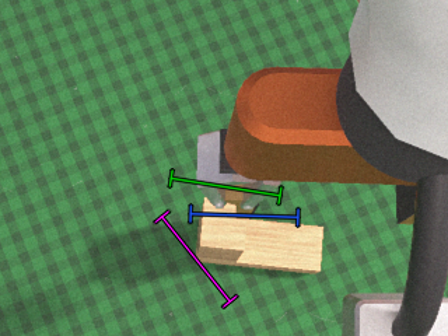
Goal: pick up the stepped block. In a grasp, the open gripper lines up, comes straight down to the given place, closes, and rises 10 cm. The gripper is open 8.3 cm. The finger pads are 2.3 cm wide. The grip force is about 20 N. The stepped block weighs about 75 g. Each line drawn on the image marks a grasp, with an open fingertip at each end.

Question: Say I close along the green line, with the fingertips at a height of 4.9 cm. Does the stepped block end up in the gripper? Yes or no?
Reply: No
